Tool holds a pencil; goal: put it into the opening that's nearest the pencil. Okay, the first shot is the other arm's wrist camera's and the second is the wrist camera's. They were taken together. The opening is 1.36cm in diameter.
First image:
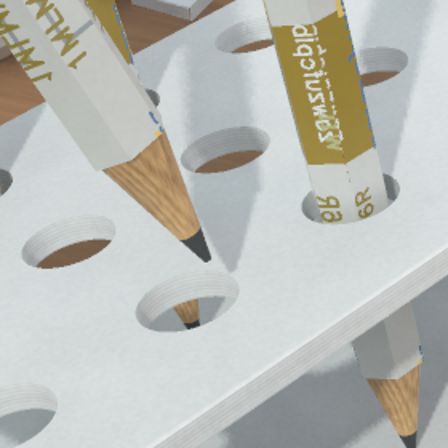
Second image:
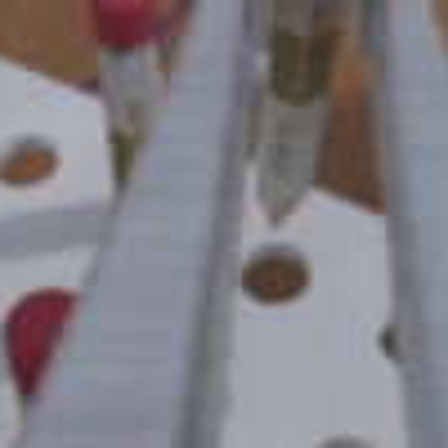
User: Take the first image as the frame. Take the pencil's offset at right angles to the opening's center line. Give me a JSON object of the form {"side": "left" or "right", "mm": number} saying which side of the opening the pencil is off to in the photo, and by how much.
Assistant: {"side": "right", "mm": 4.0}

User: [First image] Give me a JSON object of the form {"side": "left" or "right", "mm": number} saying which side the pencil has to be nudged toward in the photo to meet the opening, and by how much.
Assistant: {"side": "left", "mm": 4.0}

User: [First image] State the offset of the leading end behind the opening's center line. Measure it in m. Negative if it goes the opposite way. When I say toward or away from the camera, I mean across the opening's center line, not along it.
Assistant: -0.0027

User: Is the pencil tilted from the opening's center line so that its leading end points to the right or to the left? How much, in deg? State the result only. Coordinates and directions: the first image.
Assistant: right, 15°

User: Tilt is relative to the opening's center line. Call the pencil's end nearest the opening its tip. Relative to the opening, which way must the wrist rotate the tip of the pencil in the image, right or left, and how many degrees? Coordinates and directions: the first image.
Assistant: Left, 15 degrees

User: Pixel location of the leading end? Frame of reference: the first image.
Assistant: (207, 259)

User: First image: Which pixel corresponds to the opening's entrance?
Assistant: (187, 300)

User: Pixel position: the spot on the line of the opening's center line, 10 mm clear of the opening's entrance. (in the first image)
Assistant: (164, 232)

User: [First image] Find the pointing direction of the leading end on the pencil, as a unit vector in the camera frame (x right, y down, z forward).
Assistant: [0.44, 0.67, 0.59]

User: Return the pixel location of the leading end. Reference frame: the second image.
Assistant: (274, 227)

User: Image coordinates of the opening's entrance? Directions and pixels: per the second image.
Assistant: (274, 272)

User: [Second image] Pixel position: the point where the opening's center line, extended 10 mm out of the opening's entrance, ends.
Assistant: (273, 235)

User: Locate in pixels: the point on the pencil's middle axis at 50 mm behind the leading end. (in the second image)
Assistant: (295, 85)

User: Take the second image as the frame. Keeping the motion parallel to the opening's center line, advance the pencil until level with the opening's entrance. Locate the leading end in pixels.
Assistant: (275, 250)

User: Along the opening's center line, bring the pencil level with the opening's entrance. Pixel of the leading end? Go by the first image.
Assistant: (221, 301)
